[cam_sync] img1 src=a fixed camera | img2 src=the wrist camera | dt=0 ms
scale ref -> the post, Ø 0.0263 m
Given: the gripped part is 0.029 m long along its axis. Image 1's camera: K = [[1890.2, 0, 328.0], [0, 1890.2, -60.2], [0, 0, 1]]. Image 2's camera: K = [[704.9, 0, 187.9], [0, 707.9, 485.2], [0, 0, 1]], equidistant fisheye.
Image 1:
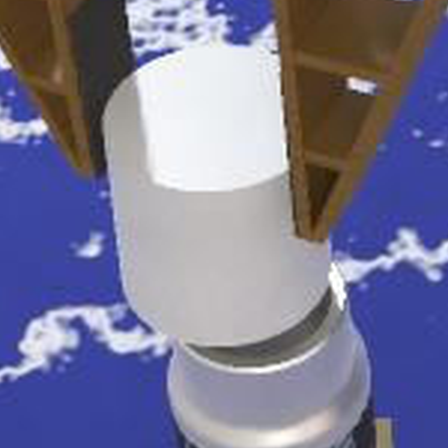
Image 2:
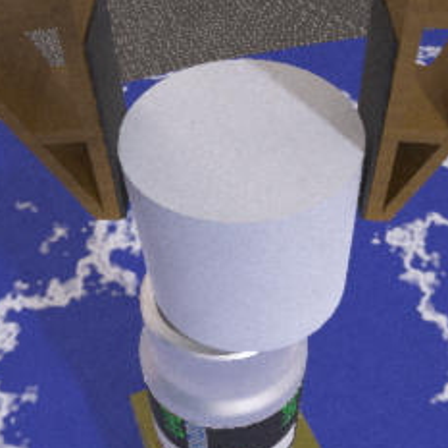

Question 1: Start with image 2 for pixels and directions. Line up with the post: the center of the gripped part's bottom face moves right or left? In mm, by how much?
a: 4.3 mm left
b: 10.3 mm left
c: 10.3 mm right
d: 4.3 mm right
a
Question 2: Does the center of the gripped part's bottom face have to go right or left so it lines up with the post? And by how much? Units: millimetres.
Left, 4.3 mm
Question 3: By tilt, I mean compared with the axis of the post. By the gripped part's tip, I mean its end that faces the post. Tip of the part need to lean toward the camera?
Yes
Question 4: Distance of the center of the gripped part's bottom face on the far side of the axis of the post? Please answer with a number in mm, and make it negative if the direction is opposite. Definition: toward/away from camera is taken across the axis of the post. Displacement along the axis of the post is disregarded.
0.1
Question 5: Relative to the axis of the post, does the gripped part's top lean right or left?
Left
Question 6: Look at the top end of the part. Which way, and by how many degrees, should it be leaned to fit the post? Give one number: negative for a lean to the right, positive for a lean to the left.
-2°
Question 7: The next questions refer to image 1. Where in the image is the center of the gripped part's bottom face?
(226, 269)
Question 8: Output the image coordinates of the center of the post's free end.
(257, 299)
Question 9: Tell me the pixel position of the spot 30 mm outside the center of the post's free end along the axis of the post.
(235, 149)
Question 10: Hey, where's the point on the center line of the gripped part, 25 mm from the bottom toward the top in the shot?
(216, 138)
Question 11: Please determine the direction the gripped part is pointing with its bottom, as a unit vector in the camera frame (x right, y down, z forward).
[0.02, 0.82, 0.58]
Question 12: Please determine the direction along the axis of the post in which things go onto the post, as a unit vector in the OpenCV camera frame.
[0.08, 0.79, 0.61]
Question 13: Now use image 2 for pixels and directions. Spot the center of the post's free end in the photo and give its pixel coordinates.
(220, 289)
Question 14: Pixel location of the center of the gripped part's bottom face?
(247, 269)
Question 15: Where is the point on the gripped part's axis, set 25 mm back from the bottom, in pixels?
(242, 154)
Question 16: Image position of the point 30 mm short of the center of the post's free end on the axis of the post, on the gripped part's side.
(213, 147)
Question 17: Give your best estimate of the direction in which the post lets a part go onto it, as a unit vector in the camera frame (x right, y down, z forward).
[0.07, 0.38, 0.92]
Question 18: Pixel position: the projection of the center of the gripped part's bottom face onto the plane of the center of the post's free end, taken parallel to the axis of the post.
(247, 288)
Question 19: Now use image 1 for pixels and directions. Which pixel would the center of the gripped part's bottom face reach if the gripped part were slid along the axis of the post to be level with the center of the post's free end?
(230, 292)
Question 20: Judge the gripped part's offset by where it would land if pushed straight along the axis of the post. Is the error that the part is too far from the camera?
Yes
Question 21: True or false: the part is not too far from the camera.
False
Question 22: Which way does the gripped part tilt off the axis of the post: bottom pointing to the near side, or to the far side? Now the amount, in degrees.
Near side, 2 degrees
